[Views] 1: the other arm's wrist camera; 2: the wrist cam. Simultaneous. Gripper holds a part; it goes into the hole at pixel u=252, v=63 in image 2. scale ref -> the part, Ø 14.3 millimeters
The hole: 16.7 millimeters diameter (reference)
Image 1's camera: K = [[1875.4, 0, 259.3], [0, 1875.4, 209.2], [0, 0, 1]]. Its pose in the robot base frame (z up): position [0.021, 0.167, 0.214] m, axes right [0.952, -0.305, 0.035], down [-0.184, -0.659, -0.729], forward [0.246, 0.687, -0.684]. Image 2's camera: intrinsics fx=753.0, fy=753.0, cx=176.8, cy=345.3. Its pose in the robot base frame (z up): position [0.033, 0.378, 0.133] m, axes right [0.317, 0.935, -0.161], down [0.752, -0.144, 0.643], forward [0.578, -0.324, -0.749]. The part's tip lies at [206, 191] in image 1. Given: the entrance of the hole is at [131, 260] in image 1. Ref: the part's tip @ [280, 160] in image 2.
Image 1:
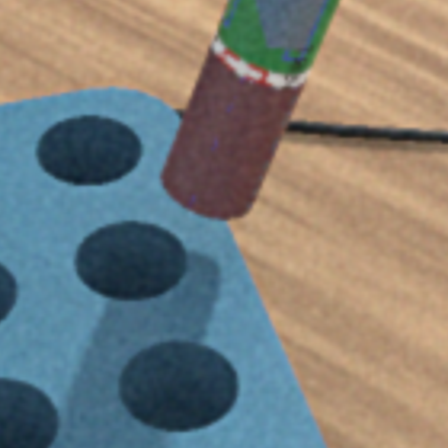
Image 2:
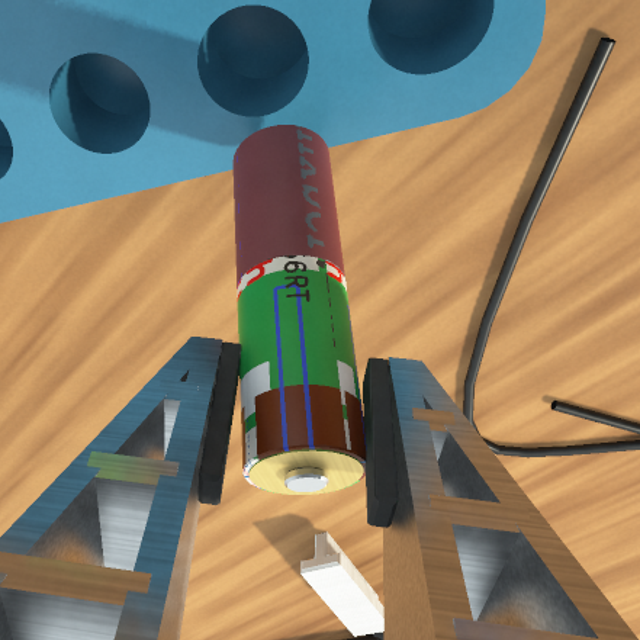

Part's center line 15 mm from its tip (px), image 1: [239, 108]
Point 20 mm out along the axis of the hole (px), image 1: [129, 158]
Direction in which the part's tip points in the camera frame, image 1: [-0.33, 0.77, 0.54]
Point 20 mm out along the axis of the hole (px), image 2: [239, 119]
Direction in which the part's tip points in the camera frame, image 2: [0.02, -0.85, 0.53]
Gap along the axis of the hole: 9 mm
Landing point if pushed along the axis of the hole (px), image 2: [284, 133]
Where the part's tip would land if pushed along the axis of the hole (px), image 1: [205, 236]

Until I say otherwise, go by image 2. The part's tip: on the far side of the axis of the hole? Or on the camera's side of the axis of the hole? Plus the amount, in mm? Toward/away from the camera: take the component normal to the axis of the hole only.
10 mm to the far side

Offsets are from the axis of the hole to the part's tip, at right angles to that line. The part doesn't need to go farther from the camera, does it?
No, it doesn't.

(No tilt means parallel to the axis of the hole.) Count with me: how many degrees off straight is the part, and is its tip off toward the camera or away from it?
17 degrees, toward the camera.

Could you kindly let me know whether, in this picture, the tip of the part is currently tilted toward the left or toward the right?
The tip is tilted toward the left.

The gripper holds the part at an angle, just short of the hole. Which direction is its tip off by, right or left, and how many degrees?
Left, 9 degrees
